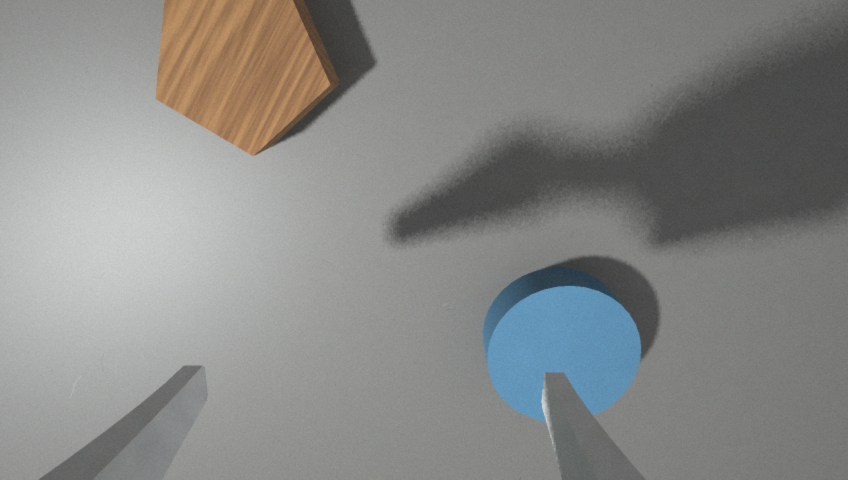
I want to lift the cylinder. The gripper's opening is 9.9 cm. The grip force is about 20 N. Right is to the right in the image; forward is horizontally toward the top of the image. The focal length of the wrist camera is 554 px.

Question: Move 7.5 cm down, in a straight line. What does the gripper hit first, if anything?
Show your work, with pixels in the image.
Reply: Path of the gripper's tip: (374, 384) to (391, 287)
Height above the table: 8.1 cm to 0.6 cm
After 6.1 cm, a finger hits the cylinder at (523, 314).
Answer: The cylinder

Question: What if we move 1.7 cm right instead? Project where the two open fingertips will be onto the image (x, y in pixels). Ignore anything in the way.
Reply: (262, 381) and (599, 387)
